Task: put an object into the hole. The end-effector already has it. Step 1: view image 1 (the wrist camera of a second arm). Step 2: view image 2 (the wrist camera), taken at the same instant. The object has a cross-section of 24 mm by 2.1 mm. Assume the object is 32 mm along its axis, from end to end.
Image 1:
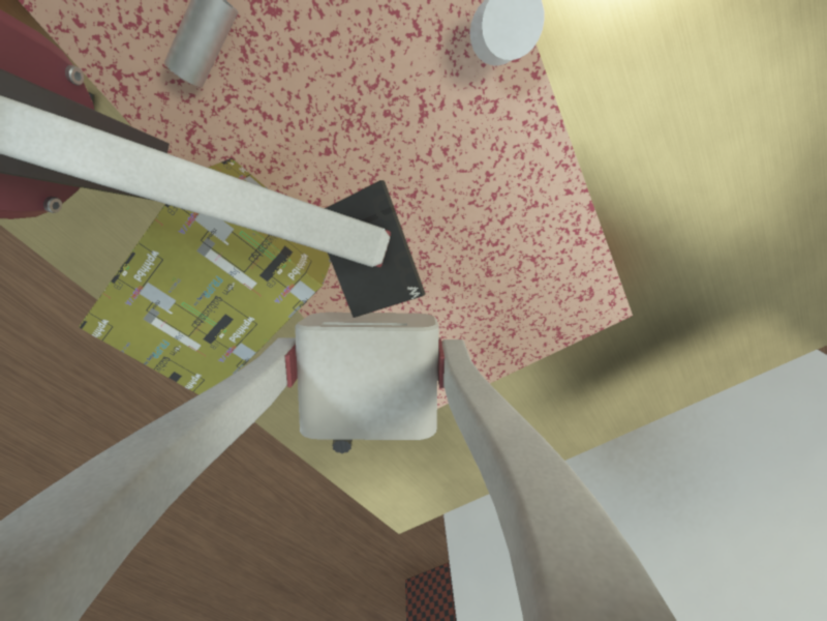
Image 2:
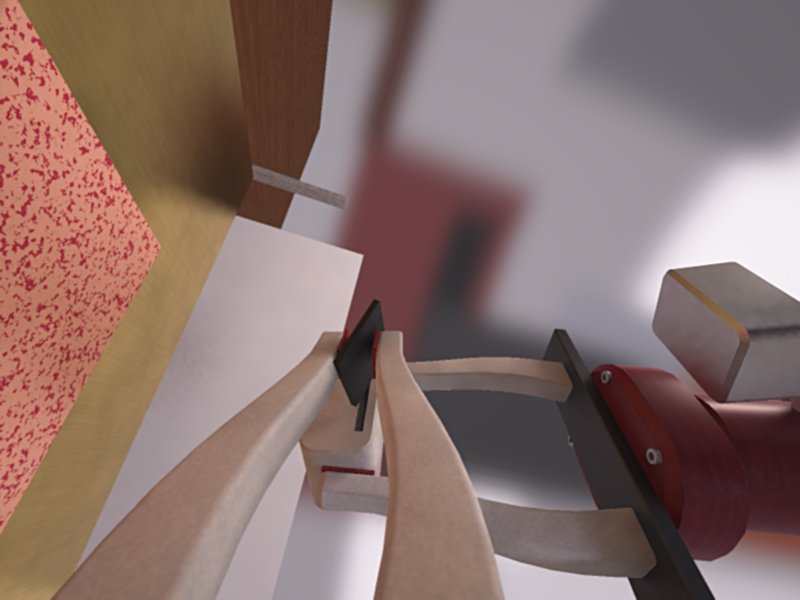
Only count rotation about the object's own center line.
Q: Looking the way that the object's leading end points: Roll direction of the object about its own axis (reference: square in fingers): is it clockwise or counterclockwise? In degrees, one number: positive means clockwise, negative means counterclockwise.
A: 26.1
